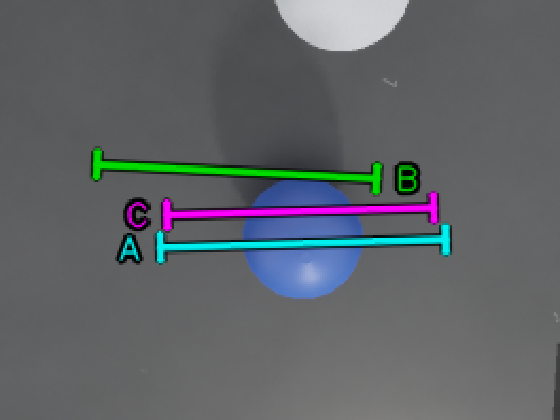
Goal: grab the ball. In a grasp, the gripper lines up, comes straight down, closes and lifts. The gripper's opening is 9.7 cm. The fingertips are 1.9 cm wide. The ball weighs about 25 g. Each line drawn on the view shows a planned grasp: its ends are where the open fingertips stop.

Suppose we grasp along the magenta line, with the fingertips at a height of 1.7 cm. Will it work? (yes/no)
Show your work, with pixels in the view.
Open fingertips: (167, 215) and (433, 207)
Way in: clear.
The fingers overlap it by 2.6 cm from their tips.
Width at the pads: 4.2 cm
Once gripped, the pads press on it head-on.
Weight: about 25 g
Center of mass: (302, 237), 0.9 cm horizontally from the middle of where it's gripped
The pads can hold that.
Answer: yes
